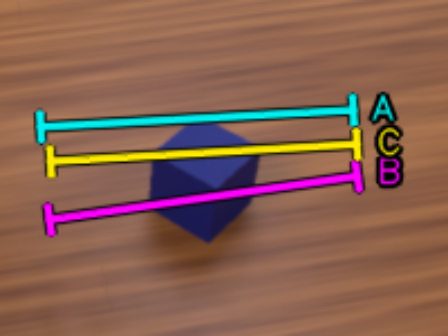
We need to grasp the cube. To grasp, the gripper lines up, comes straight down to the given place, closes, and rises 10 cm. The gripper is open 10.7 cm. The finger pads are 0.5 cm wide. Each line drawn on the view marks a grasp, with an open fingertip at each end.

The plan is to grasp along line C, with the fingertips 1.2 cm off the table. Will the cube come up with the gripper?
No
